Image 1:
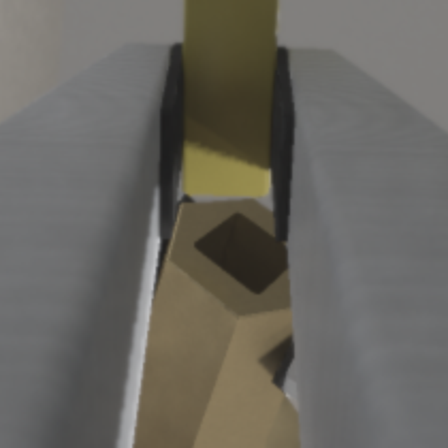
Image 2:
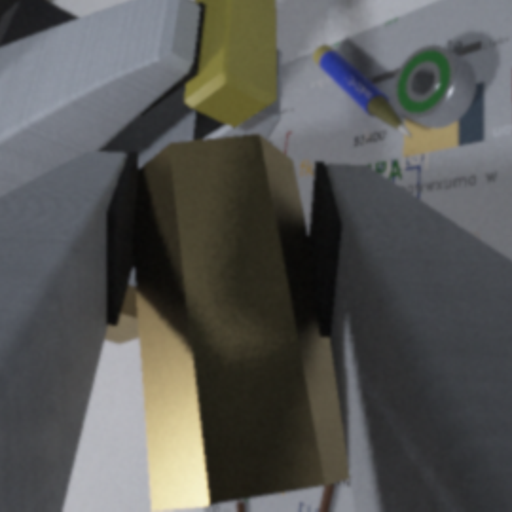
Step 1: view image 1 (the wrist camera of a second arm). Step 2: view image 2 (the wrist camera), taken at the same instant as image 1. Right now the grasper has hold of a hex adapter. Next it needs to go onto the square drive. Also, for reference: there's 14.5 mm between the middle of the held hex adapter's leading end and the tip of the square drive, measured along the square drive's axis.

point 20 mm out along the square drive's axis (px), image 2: (225, 206)
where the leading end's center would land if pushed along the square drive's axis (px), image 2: (215, 97)
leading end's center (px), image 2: (211, 167)

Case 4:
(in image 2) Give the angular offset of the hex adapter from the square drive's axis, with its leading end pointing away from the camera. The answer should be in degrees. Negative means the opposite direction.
-8.5

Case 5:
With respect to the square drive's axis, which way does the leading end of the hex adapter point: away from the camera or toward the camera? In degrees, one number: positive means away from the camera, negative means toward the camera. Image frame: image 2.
-8.5

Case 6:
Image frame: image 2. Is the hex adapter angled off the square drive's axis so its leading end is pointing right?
no

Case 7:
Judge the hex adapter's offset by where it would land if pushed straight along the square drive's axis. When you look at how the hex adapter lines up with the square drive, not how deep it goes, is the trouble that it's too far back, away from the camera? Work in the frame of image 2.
No
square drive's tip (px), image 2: (230, 106)
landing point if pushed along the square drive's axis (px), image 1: (250, 173)
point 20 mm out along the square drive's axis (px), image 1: (222, 280)
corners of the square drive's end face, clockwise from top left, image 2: (189, 108), (225, 81), (271, 105), (234, 129)

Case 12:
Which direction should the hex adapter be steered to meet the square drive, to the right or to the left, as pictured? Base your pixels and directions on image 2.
It should be steered to the right.

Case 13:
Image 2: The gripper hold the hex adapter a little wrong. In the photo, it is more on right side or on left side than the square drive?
Left side
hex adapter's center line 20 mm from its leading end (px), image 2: (228, 290)
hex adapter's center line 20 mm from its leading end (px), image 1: (214, 345)
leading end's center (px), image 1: (247, 250)

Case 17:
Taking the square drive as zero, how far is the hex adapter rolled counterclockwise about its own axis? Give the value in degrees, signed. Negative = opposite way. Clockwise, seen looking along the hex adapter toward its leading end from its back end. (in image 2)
35.3

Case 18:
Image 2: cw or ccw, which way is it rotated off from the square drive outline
ccw
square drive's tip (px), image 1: (225, 175)

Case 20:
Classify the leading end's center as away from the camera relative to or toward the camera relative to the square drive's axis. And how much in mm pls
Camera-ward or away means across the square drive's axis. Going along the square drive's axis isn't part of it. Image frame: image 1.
0.6 mm away
